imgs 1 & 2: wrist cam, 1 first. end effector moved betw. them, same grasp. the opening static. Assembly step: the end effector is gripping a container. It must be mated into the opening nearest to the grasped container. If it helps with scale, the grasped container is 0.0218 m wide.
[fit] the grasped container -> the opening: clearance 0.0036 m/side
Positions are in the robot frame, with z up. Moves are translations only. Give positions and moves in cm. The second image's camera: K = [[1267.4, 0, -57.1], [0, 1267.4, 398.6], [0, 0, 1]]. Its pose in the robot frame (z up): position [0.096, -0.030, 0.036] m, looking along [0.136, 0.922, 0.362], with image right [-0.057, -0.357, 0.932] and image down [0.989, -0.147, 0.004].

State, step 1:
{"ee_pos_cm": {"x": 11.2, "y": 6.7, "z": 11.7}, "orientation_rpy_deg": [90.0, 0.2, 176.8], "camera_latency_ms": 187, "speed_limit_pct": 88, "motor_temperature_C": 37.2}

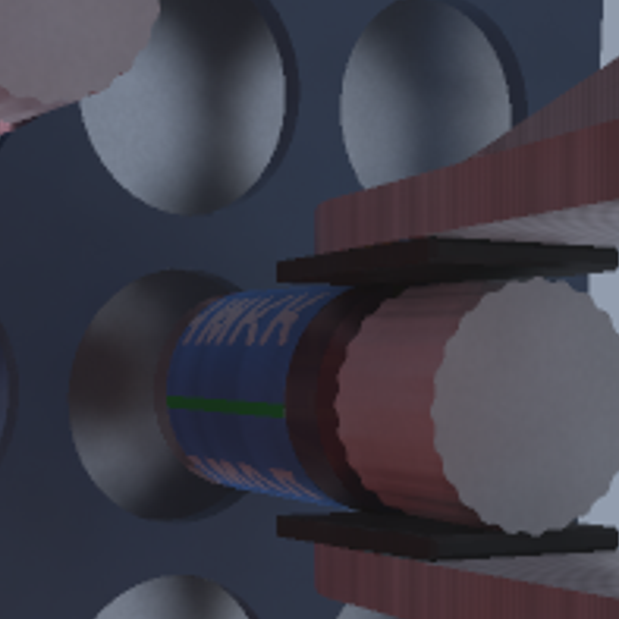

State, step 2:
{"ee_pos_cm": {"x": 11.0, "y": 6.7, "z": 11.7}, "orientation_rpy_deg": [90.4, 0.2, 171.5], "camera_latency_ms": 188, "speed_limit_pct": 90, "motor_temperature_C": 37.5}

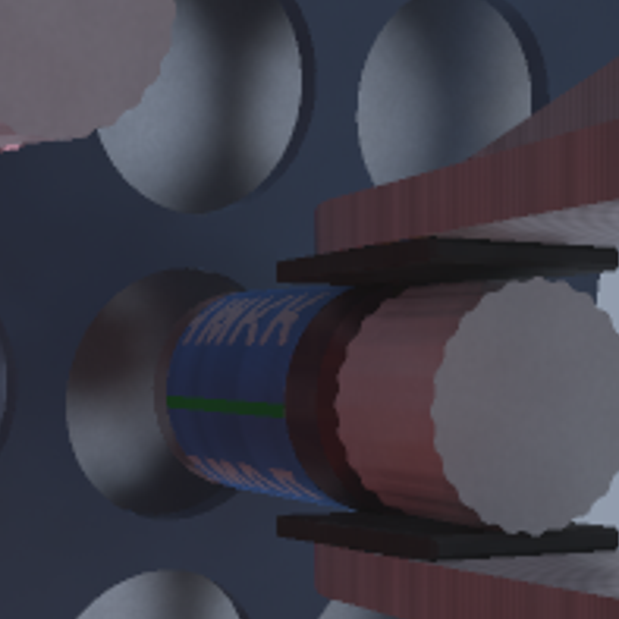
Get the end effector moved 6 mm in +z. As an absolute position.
{"x": 11.0, "y": 6.7, "z": 12.3}
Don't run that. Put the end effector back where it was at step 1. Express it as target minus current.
{"x": 0.2, "y": 0.0, "z": 0.0}
